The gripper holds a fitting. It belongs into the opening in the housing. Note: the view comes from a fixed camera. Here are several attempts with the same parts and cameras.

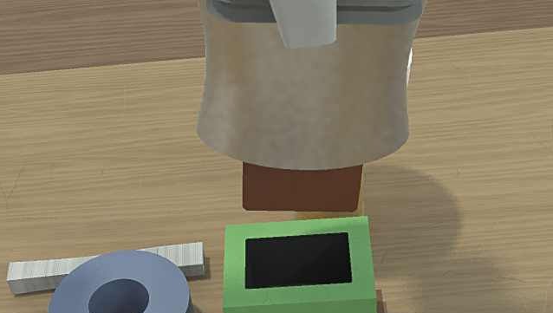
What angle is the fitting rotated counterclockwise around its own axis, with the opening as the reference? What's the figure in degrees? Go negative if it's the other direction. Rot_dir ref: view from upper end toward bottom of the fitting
0
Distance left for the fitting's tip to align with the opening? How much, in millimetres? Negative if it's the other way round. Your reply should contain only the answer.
2.3
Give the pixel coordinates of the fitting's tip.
[298, 186]
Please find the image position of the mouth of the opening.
[297, 260]
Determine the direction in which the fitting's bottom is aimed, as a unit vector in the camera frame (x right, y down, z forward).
[-0.02, 0.71, 0.71]

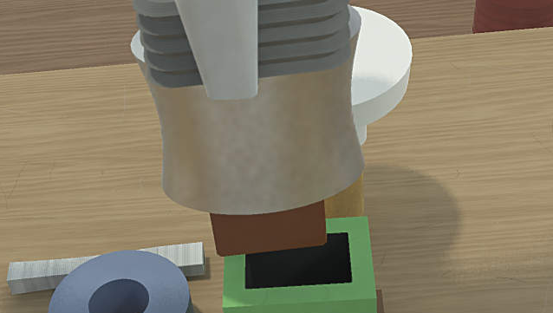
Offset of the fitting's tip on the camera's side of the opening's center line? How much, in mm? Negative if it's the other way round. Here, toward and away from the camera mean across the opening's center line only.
-0.5
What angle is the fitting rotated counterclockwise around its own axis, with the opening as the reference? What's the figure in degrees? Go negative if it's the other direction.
4
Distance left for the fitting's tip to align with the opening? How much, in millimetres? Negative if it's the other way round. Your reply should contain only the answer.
-7.1
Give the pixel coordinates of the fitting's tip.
[269, 226]
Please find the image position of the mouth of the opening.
[297, 260]
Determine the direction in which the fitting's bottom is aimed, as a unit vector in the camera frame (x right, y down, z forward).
[0.09, 0.71, 0.69]

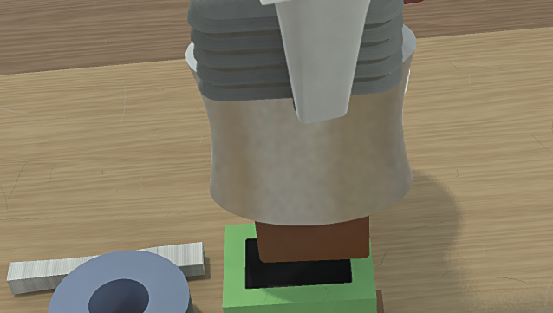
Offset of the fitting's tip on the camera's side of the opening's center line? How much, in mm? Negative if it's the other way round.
0.4
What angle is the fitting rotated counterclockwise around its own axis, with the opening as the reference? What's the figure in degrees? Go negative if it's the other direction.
-2
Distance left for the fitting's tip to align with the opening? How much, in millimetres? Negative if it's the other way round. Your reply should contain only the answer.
5.6
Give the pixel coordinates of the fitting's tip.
[314, 235]
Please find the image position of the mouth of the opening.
[297, 260]
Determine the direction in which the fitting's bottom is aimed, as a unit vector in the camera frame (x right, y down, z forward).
[0.09, 0.70, 0.71]

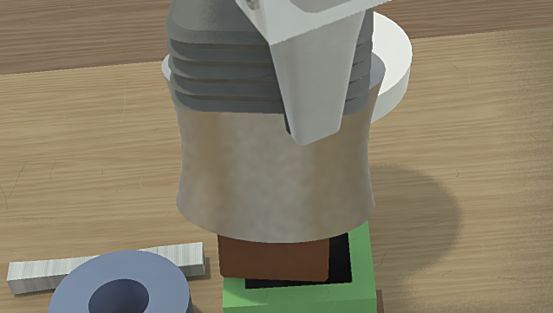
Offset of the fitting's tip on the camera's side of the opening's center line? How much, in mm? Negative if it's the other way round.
0.5
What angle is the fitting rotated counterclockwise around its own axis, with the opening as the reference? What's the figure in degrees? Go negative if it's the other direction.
-4
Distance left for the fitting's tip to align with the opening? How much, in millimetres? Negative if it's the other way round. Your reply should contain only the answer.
-6.2
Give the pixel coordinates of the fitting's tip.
[275, 255]
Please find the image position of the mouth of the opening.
[297, 260]
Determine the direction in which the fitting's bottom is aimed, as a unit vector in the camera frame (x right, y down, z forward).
[0.02, 0.74, 0.68]

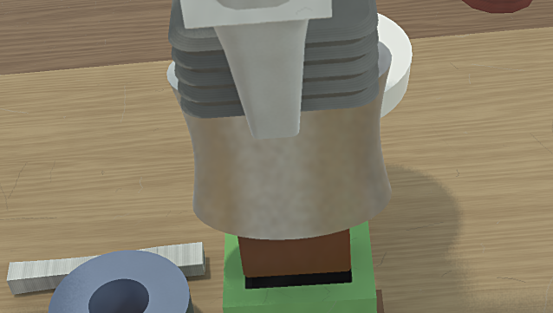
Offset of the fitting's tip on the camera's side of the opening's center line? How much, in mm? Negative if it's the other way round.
0.0
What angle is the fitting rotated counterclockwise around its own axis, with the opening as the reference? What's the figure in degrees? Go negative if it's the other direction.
0
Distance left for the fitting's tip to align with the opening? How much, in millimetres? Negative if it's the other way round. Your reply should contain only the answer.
0.0
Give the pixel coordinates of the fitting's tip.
[296, 250]
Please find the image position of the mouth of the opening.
[297, 260]
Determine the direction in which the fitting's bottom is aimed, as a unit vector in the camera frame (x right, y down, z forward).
[0.09, 0.71, 0.69]

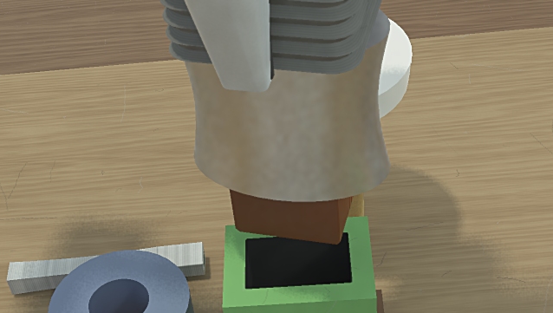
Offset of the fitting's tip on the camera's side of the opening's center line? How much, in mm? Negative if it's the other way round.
-6.4
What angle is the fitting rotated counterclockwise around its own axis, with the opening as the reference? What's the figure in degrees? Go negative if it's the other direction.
-15
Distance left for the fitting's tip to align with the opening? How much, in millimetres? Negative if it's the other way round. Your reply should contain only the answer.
0.7
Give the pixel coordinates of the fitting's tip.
[295, 214]
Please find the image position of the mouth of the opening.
[297, 260]
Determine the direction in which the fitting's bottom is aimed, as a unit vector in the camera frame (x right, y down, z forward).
[0.09, 0.71, 0.69]

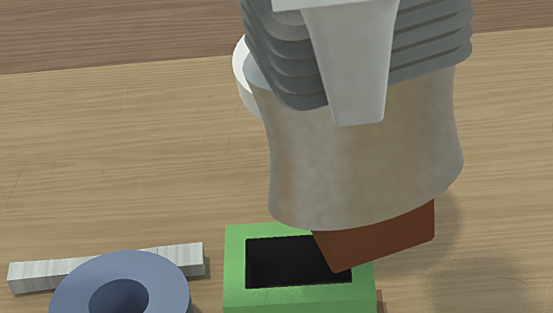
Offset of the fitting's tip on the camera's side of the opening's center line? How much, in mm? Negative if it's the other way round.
2.3
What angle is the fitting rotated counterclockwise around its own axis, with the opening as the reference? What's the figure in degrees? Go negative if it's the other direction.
18
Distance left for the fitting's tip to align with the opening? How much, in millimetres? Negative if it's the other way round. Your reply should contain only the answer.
21.7
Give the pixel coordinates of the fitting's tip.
[370, 234]
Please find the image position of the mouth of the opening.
[297, 260]
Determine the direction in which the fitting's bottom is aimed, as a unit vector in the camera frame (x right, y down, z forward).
[0.13, 0.70, 0.70]
